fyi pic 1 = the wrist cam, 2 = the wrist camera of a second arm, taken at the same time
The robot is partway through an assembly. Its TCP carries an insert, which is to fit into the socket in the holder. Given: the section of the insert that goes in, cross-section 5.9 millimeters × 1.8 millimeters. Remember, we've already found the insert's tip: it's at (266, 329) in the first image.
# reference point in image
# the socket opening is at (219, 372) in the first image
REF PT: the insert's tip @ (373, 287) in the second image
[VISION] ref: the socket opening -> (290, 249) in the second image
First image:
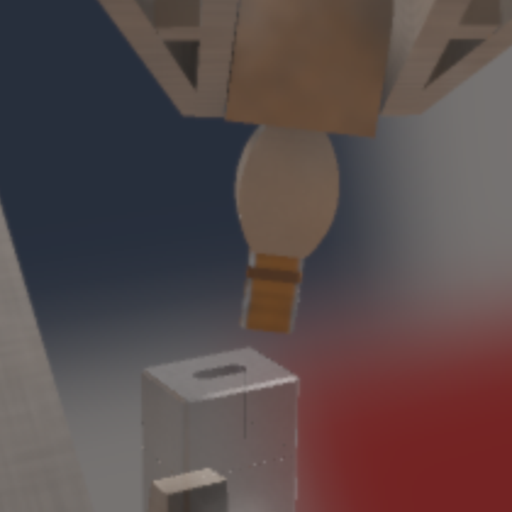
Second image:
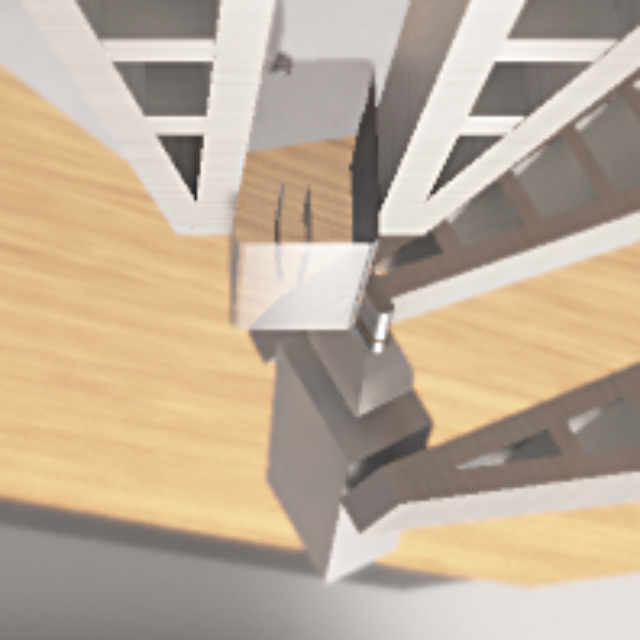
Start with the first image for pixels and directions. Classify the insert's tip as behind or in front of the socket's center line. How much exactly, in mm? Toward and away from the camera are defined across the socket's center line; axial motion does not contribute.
in front, 6.2 mm

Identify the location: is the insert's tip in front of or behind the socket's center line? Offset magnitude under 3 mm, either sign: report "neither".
in front

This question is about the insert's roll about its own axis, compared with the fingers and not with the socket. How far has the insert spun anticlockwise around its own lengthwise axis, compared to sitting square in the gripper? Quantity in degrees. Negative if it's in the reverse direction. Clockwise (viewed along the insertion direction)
0

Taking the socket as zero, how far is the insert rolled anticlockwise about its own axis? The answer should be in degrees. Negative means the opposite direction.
-27

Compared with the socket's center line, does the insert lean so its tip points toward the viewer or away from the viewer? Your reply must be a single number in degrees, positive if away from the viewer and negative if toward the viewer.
-4

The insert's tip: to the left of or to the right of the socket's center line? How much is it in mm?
right, 5.2 mm

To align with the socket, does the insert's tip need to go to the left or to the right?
left

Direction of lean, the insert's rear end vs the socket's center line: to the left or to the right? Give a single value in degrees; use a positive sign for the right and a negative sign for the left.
7

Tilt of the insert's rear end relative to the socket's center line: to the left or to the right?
right

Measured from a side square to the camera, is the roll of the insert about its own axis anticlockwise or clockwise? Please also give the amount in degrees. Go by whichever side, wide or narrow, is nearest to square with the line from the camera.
anticlockwise, 6 degrees

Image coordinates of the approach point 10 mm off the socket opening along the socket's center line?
(219, 288)

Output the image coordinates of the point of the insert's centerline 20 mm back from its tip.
(292, 146)

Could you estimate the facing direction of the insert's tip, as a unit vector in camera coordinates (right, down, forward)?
[-0.12, 0.96, 0.26]

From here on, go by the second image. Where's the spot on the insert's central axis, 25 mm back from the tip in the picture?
(353, 390)

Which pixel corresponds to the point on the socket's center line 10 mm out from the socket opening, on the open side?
(285, 283)

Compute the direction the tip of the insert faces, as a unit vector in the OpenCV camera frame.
[-0.04, -0.36, -0.93]

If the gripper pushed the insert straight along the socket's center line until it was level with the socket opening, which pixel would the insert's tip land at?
(381, 262)

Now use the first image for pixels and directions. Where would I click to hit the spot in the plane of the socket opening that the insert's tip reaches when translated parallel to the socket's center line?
(265, 393)

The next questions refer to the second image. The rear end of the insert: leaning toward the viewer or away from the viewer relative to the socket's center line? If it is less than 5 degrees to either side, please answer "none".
toward

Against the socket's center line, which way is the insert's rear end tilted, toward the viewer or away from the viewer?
toward
